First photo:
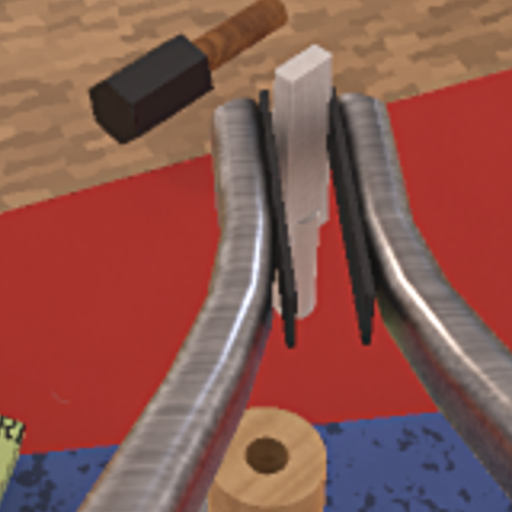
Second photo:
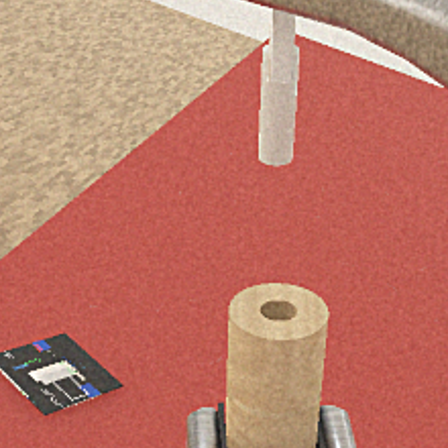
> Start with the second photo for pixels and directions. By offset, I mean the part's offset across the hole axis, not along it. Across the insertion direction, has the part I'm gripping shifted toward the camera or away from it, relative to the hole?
It has shifted away from the camera.
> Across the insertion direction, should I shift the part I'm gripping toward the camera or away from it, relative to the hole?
I should shift it toward the camera.
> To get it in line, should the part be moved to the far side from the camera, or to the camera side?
To the camera side, 5.3 mm.
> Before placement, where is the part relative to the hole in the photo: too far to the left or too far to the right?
It's too far to the left.
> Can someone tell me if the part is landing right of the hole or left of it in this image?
It's landing left of it.
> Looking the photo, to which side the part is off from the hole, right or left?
Left
